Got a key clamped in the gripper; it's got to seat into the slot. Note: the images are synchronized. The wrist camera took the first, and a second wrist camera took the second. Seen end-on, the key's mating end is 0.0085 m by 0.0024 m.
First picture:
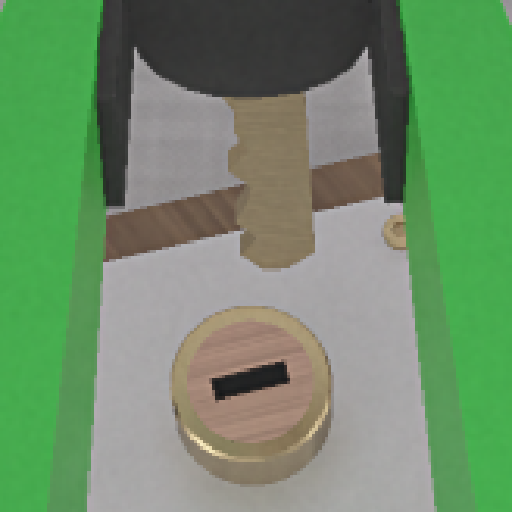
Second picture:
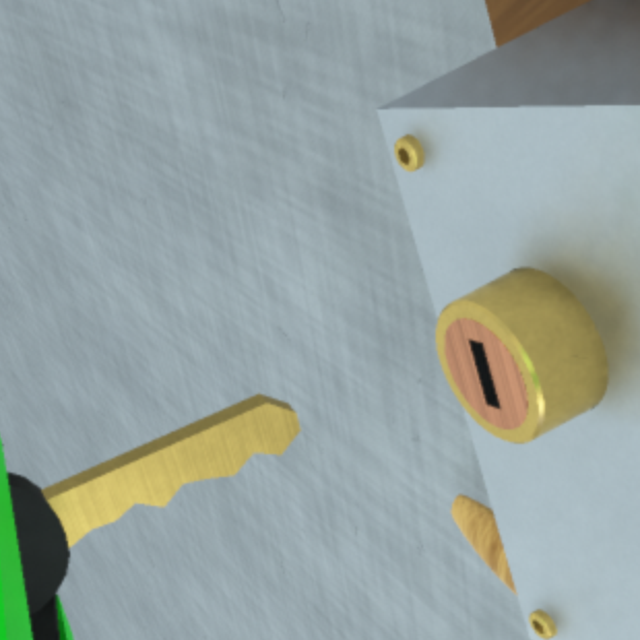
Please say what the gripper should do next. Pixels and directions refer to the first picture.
Swing the key's rear end 9° closer to the camera, pivoting on its tip. Roll it 13° counterclockwise, as seen from its rear end. Shift the key 0.0038 m left and 0.0051 m closer to the camera. Then guide it straight in.
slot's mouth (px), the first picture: (250, 380)
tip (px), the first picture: (275, 259)
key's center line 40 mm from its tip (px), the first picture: (250, 14)
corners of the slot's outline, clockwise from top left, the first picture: (210, 378), (285, 360), (291, 382), (215, 401)
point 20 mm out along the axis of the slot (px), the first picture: (243, 314)
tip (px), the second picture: (294, 416)
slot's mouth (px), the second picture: (485, 374)
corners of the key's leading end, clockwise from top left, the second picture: (288, 403), (296, 412), (300, 430), (292, 420)
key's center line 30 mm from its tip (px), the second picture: (61, 519)
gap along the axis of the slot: 0.0218 m
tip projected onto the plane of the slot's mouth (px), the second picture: (452, 333)
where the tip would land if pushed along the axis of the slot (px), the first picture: (280, 336)

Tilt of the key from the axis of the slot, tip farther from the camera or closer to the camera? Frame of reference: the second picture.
closer

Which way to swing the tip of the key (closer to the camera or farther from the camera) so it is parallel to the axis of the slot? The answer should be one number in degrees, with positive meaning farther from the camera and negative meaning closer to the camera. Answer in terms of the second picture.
8
